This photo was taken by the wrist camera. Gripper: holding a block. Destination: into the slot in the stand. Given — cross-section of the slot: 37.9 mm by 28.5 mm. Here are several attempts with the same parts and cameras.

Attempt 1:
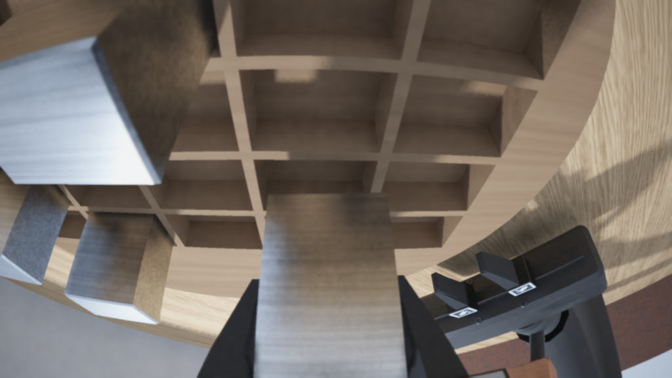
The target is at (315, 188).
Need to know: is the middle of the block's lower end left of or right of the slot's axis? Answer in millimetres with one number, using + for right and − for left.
4
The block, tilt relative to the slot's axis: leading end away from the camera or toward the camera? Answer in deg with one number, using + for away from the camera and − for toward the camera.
0.1
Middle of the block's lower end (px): (328, 214)
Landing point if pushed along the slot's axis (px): (327, 190)
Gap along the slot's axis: 10 mm

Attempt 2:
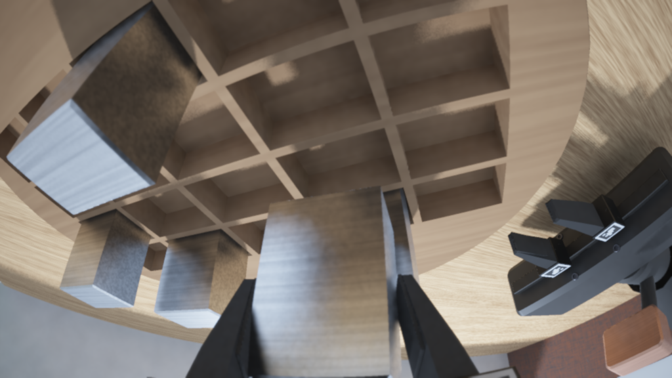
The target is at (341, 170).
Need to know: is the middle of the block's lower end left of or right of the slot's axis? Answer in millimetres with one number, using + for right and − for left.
-3
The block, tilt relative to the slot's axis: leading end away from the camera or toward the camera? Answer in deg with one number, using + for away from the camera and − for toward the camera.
2.2
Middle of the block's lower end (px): (334, 216)
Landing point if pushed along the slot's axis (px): (333, 173)
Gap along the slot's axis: 18 mm

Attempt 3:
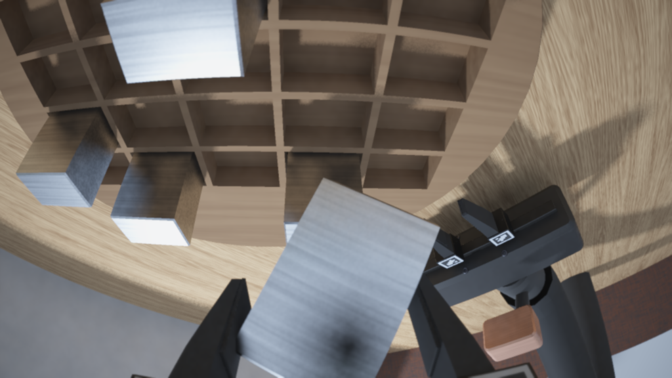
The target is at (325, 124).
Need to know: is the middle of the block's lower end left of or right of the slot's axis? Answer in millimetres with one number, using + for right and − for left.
16
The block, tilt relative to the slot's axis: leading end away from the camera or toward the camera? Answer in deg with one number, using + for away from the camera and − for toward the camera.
-10.5
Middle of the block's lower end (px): (378, 215)
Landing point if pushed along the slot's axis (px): (361, 97)
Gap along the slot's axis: 57 mm

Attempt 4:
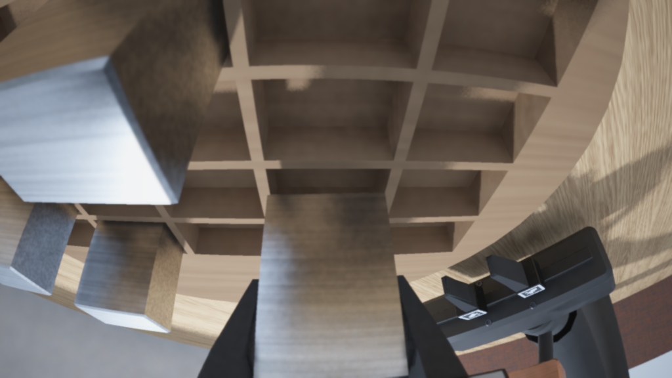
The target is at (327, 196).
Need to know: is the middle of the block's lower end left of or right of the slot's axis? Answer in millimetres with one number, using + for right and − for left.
0
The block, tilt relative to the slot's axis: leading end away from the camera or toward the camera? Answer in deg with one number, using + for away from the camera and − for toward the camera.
1.5
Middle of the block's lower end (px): (326, 215)
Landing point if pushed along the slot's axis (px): (326, 197)
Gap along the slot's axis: 7 mm

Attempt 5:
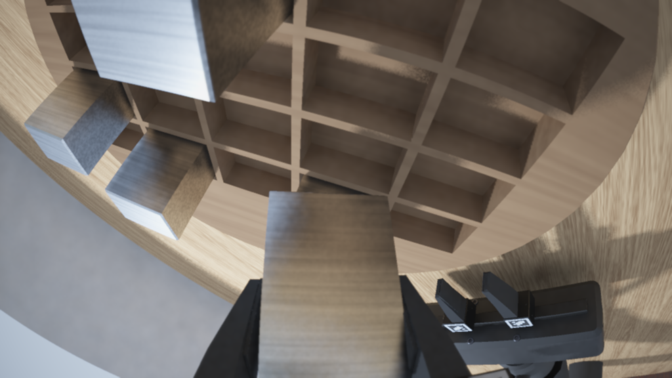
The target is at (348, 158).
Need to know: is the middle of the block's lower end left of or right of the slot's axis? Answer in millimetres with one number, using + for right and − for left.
-1
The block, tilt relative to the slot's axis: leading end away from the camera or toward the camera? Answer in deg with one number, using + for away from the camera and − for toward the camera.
4.9
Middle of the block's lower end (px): (325, 214)
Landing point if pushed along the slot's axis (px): (347, 153)
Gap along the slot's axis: 27 mm

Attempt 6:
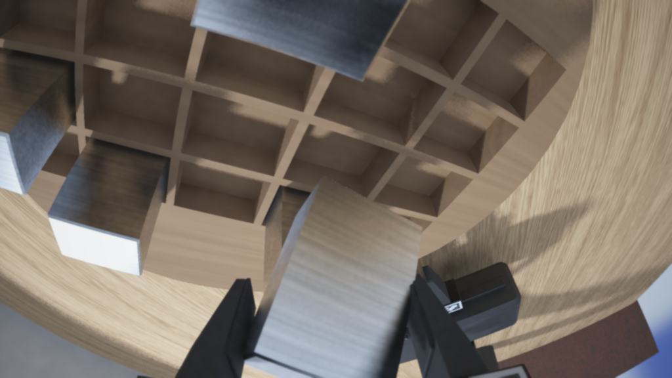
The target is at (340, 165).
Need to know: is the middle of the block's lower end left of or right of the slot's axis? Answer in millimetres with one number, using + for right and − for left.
3
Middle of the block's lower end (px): (356, 219)
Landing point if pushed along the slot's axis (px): (346, 158)
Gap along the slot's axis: 30 mm

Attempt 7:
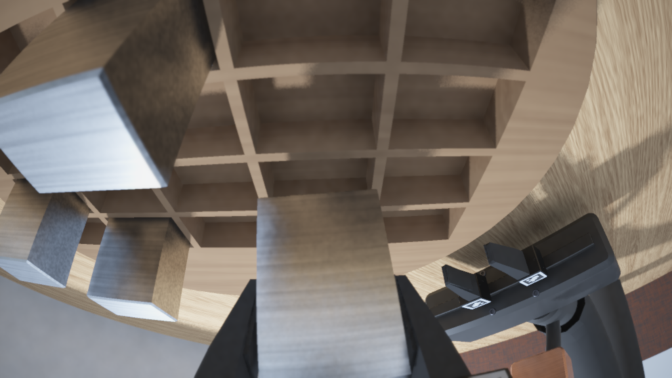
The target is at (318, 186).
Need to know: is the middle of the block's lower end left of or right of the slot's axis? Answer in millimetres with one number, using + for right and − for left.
0
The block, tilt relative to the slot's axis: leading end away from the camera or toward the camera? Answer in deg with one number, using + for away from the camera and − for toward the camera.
-1.7
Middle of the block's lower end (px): (318, 214)
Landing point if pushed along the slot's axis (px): (318, 178)
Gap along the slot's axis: 14 mm

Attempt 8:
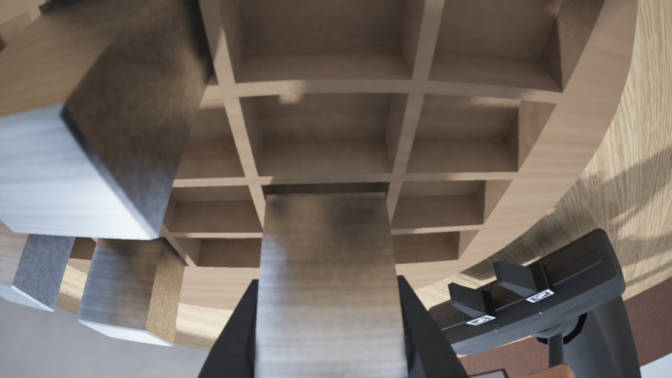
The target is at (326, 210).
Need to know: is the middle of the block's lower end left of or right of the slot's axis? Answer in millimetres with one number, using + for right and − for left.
0
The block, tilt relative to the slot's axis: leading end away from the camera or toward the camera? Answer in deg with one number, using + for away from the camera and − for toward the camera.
0.0
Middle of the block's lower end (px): (326, 214)
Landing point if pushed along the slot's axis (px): (326, 210)
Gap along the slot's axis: 2 mm
